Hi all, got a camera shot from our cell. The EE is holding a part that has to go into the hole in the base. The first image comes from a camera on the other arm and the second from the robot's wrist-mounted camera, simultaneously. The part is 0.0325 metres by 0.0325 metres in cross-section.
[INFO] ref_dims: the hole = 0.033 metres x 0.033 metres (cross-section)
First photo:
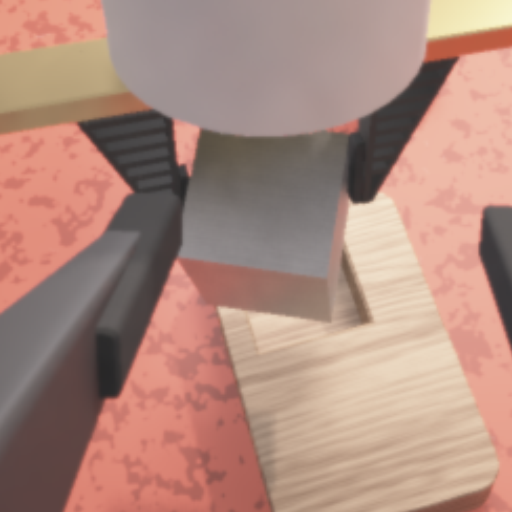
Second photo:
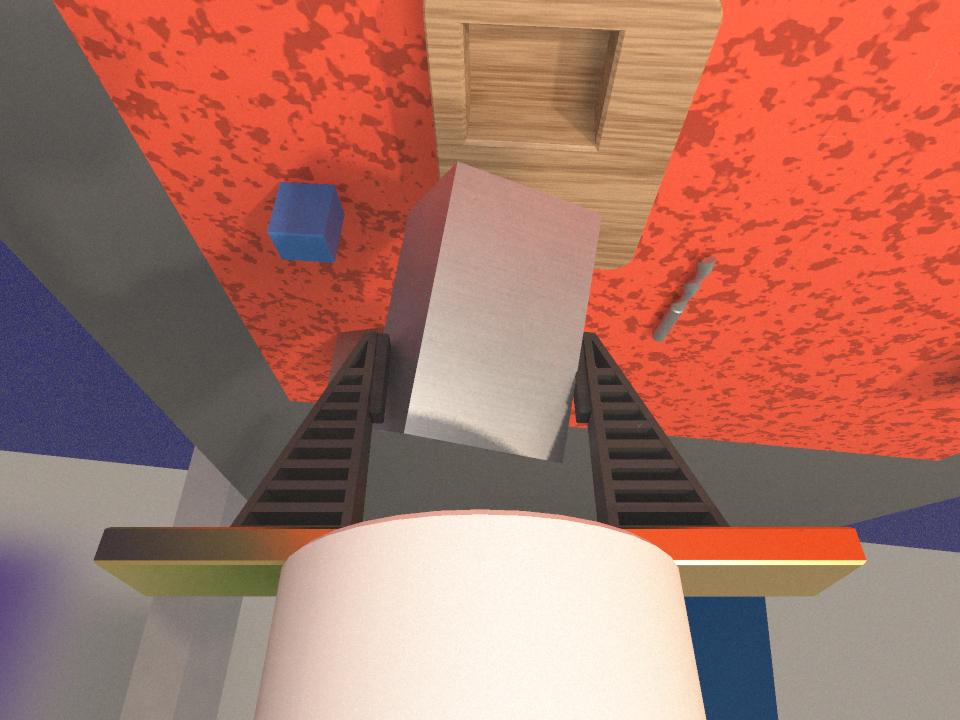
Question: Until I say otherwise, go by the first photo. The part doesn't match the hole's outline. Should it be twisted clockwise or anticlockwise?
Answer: anticlockwise

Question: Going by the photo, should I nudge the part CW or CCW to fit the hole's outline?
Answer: Nudge it 26° CCW.

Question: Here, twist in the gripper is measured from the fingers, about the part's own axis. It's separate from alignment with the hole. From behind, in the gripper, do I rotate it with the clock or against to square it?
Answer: against

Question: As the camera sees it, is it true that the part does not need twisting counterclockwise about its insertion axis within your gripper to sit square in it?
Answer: No

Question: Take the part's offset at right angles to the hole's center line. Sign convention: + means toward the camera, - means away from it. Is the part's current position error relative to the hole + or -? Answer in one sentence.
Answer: The error is +.

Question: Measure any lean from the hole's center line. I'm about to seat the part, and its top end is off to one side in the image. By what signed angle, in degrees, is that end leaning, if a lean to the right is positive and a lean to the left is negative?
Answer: -3°

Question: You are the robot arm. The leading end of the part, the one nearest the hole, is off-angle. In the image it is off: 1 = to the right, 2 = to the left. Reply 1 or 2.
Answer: 1

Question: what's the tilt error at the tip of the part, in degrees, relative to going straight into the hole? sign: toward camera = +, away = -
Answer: -17°

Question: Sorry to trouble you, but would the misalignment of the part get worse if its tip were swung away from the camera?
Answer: Yes
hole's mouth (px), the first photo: (299, 287)
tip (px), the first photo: (279, 253)
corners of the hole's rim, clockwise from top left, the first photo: (230, 255), (336, 228), (370, 321), (259, 351)
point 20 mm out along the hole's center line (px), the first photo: (298, 252)
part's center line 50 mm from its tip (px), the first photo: (263, 196)
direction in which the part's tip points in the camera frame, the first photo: [0.03, 0.27, 0.96]
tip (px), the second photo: (499, 212)
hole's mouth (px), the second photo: (535, 94)
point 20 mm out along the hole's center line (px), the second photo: (531, 160)
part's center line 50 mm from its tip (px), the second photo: (457, 436)
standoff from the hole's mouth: 30.6 mm
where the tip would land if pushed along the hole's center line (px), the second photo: (507, 110)
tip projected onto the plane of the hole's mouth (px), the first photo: (283, 308)

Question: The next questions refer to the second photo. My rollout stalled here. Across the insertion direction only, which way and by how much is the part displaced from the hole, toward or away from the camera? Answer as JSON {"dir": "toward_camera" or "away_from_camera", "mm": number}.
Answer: {"dir": "away_from_camera", "mm": 5.3}

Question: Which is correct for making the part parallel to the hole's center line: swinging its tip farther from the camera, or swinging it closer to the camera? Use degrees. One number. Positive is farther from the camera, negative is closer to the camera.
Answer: 16

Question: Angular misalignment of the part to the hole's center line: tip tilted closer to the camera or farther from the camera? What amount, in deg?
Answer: closer, 16°
